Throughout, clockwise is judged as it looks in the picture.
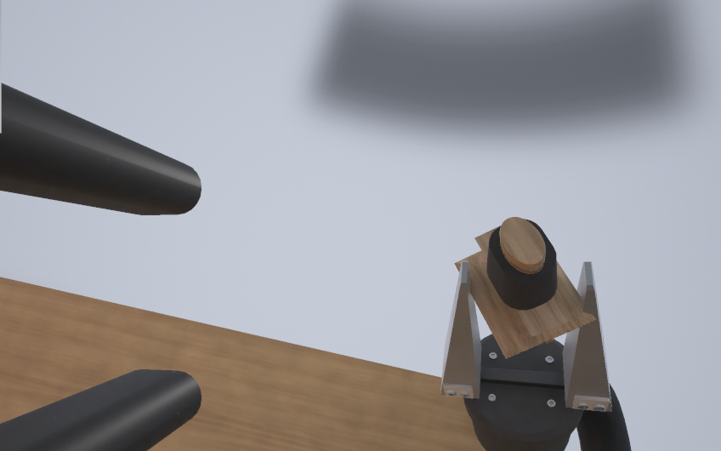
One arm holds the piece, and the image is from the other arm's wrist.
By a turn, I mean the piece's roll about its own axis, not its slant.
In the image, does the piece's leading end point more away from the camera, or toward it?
Toward
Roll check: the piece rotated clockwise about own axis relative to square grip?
No
